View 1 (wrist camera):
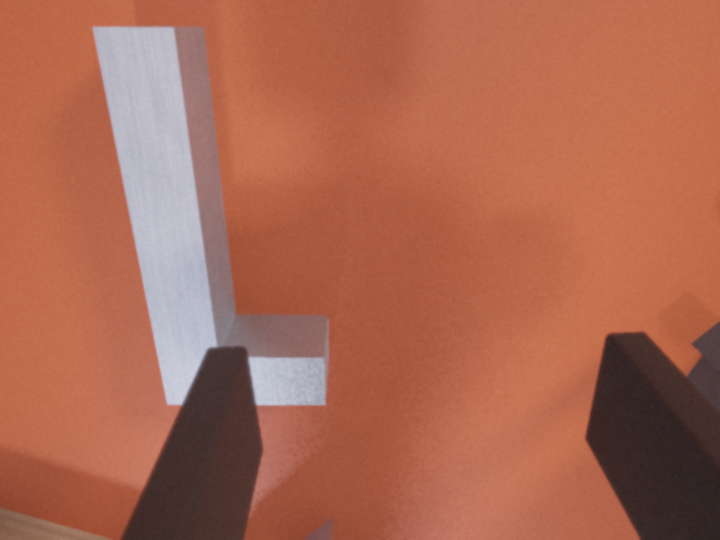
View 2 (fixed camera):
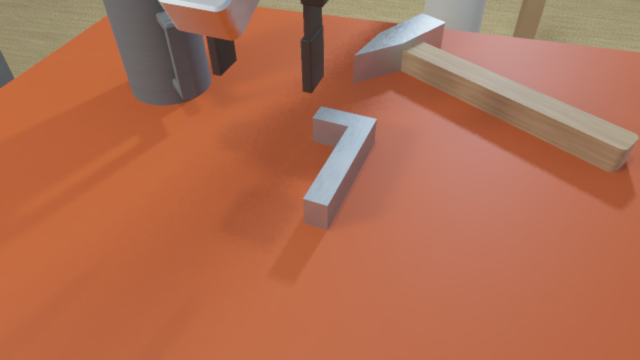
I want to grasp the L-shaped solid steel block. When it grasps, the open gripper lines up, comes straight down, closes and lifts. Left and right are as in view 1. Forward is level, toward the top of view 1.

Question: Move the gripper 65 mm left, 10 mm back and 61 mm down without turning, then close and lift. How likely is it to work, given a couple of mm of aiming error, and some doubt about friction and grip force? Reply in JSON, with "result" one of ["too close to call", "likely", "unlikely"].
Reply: {"result": "likely"}

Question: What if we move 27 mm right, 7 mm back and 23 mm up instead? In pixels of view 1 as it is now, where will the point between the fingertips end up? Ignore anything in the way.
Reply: (618, 528)

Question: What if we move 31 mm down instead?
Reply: (406, 309)

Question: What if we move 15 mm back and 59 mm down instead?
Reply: (397, 304)

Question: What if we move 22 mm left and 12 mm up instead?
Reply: (295, 445)
